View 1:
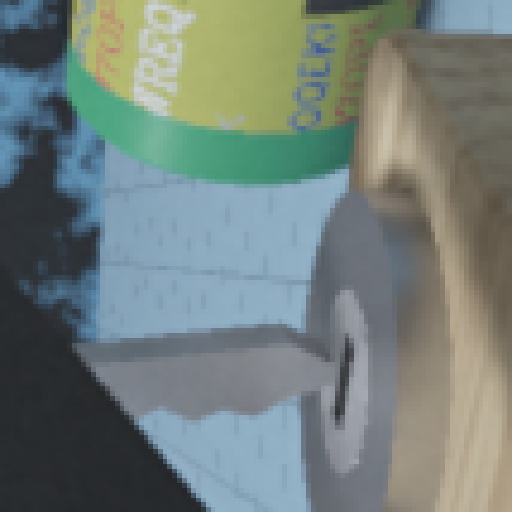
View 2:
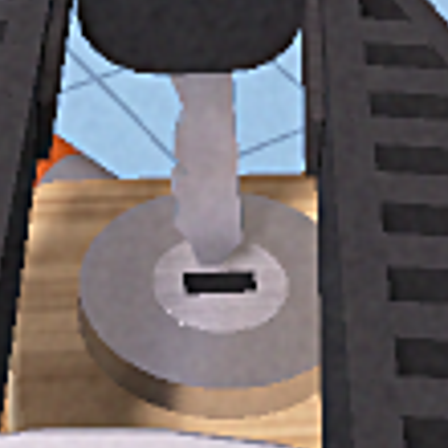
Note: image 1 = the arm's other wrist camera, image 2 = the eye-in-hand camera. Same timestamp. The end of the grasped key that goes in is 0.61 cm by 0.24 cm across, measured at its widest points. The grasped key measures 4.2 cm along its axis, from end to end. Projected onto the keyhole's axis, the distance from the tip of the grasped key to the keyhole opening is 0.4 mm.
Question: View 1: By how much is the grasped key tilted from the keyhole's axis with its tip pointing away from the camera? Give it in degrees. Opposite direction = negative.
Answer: 1
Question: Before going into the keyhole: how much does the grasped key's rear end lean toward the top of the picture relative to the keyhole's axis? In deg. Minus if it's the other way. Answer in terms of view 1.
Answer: -8
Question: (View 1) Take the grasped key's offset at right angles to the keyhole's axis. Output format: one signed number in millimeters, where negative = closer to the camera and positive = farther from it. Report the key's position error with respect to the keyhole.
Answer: 3
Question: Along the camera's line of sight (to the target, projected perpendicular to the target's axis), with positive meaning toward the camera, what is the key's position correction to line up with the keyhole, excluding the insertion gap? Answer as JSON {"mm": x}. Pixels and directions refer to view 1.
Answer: {"mm": 3}
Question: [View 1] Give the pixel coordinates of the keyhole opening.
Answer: (344,381)
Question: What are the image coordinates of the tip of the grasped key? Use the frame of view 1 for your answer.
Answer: (327,364)
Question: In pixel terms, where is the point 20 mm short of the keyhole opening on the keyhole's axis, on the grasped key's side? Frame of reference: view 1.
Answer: (38,369)
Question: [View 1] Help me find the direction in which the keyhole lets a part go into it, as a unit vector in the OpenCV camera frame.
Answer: [1.00, 0.04, -0.04]
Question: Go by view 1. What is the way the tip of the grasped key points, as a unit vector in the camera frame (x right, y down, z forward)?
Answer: [0.99, -0.11, -0.01]
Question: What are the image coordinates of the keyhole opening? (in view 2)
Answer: (219,282)
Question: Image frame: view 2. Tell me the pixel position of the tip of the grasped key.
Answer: (210,255)
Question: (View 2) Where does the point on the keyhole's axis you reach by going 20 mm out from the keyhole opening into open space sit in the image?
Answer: (231,96)
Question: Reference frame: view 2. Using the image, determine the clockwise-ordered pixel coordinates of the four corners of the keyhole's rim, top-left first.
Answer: (182,273), (253,270), (257,292), (185,295)
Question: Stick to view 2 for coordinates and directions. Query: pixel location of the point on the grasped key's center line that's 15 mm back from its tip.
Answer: (200,131)
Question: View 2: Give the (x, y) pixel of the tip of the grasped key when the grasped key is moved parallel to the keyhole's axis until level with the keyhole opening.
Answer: (209,259)
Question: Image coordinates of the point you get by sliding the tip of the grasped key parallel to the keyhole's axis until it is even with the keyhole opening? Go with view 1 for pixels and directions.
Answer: (333,364)
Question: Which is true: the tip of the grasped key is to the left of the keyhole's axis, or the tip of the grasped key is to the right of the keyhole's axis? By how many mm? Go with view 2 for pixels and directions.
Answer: 1 mm left
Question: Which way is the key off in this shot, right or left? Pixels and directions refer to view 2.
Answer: It's off to the left.
